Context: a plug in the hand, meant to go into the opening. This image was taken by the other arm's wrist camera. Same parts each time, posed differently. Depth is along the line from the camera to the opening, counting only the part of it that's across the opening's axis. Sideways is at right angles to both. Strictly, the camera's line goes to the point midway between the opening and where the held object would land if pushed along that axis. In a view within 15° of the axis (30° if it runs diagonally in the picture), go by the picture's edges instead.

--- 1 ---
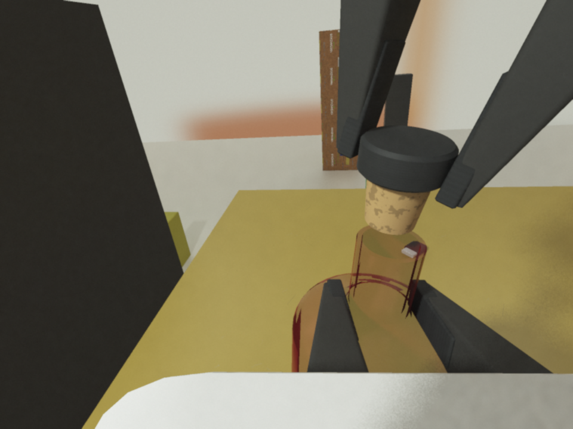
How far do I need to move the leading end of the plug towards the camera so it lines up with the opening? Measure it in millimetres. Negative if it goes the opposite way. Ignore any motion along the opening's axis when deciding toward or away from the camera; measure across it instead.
1

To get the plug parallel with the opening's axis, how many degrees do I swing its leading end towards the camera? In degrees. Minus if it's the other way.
4

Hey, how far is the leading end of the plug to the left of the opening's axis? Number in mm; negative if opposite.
2
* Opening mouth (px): (390, 241)
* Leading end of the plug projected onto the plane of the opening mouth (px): (385, 239)
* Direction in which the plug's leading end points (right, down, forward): [-0.01, 0.83, 0.56]

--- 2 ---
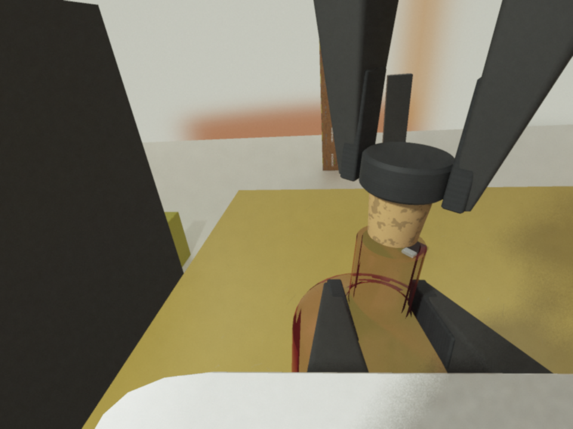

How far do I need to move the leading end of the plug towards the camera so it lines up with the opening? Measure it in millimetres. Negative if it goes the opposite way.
0

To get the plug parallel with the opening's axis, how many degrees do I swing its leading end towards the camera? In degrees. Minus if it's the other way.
0

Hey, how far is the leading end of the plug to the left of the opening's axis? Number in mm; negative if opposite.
0
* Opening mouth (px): (390, 241)
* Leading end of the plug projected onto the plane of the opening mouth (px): (390, 241)
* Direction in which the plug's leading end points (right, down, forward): [0.00, 0.87, 0.50]

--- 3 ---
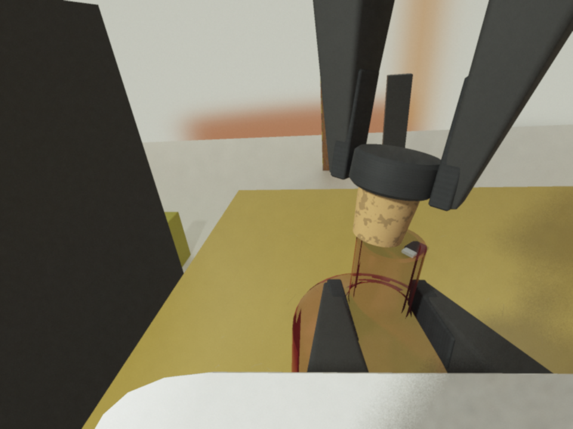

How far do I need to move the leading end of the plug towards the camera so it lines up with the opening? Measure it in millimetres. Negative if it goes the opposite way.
-2

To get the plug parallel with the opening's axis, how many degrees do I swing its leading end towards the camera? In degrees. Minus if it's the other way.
-8

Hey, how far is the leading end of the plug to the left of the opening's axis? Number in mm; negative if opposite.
4
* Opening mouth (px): (390, 241)
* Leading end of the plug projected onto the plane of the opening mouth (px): (375, 241)
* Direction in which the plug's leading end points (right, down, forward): [-0.12, 0.90, 0.41]

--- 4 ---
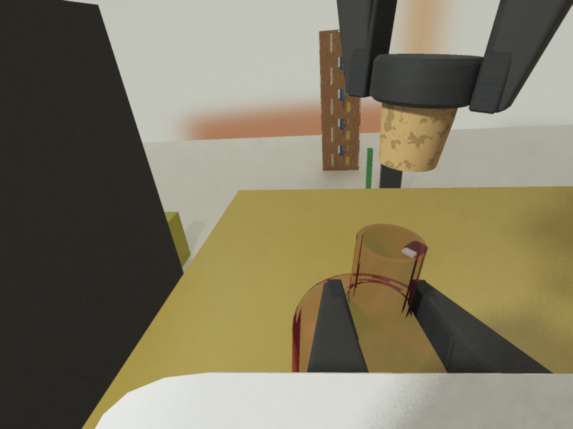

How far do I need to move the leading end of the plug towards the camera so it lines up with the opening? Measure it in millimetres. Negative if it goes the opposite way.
0

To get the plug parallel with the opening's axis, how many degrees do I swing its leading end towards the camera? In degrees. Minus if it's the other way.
0

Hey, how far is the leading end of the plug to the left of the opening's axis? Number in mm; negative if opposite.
0
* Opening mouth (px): (390, 241)
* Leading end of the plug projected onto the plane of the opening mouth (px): (390, 241)
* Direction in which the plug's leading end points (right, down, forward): [0.00, 0.87, 0.50]

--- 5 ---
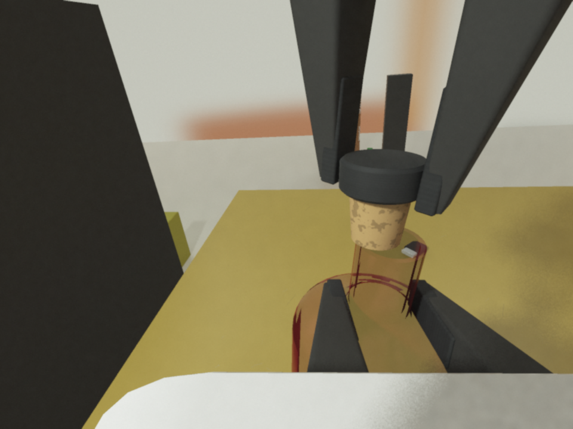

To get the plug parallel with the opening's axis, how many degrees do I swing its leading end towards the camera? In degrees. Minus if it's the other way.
-4

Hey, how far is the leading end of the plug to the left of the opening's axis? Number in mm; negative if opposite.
5
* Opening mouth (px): (390, 241)
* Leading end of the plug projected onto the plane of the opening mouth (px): (374, 240)
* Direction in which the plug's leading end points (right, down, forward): [0.03, 0.91, 0.42]

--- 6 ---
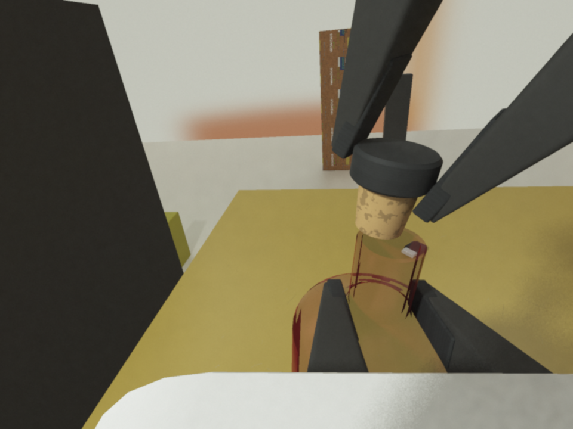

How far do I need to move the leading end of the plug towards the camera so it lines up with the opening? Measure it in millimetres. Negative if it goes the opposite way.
3

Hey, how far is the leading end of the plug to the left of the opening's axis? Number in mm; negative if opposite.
5
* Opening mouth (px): (390, 241)
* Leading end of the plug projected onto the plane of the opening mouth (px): (377, 233)
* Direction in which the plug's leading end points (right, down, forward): [-0.06, 0.86, 0.51]

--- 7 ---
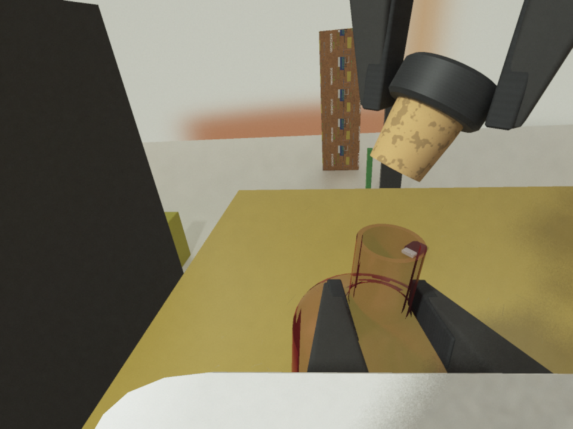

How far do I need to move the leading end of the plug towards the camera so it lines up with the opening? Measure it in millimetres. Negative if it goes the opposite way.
-2

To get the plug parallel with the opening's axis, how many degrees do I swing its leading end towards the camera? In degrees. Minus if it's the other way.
-18

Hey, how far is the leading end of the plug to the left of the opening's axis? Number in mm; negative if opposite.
3
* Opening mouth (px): (390, 241)
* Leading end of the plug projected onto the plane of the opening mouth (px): (380, 243)
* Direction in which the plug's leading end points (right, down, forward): [-0.44, 0.84, 0.32]
